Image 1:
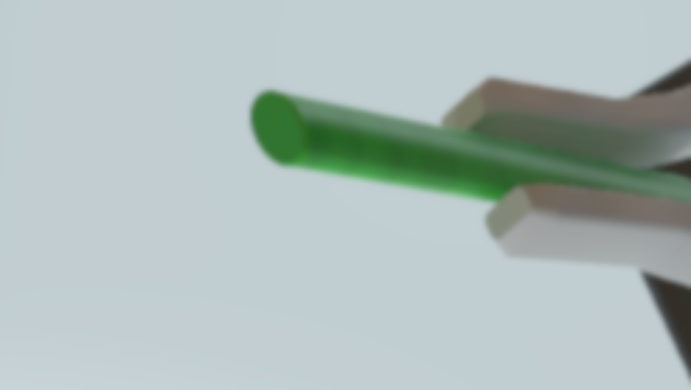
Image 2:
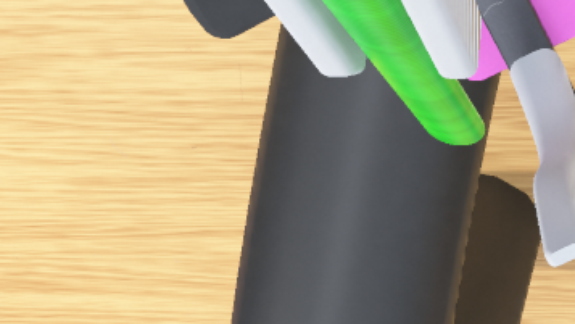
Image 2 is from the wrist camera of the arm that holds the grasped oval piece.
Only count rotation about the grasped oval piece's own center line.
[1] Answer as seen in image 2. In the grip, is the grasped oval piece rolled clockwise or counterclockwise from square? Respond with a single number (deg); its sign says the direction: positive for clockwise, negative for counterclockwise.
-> 17
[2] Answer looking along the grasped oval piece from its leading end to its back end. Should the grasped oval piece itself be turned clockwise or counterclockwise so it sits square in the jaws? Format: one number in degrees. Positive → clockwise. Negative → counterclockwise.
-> 17
